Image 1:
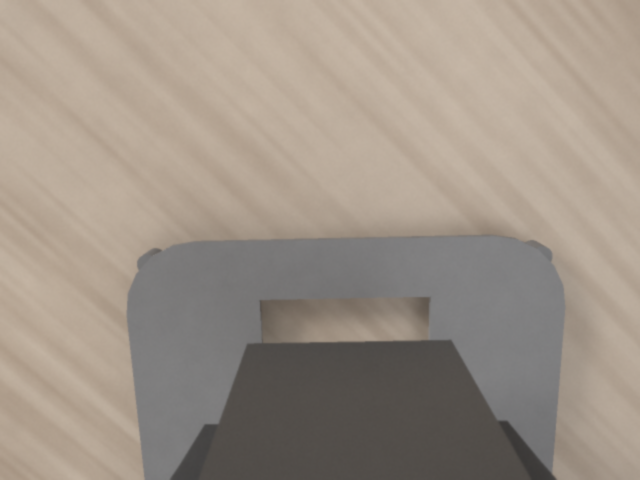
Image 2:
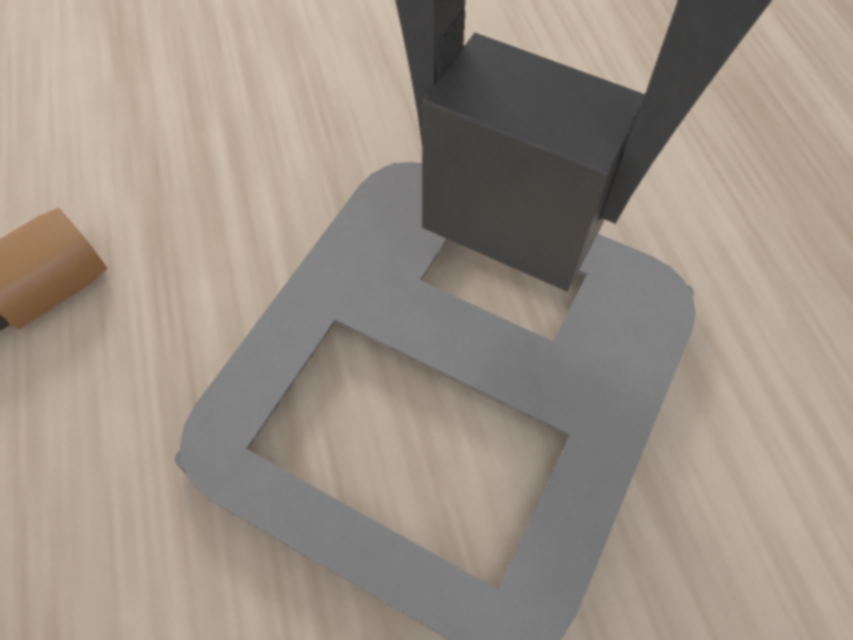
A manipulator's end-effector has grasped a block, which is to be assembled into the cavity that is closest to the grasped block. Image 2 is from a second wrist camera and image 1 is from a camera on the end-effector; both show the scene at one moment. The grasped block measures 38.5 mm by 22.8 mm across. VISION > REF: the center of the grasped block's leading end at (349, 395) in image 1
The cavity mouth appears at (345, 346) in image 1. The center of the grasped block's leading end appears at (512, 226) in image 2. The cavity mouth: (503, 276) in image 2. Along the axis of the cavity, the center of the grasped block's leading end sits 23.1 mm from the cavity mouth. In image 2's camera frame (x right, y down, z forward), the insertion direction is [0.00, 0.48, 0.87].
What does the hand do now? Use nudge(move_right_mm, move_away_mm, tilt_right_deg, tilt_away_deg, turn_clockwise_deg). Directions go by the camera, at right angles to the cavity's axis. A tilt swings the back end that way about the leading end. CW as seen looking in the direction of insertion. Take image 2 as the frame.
nudge(0.0, 0.1, 0, 0, 0)
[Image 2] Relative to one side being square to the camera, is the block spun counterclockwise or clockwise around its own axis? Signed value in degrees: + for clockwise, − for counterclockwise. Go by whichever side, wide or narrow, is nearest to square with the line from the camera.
16
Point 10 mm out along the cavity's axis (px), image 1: (347, 365)
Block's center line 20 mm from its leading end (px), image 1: (354, 458)
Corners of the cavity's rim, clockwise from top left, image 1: (259, 299), (430, 296), (428, 391), (264, 393)
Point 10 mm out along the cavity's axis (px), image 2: (507, 256)
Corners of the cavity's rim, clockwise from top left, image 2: (459, 218), (587, 273), (552, 341), (419, 279)
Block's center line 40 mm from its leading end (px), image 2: (535, 104)
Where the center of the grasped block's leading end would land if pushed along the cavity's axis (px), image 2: (503, 276)
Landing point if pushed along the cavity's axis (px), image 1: (345, 346)
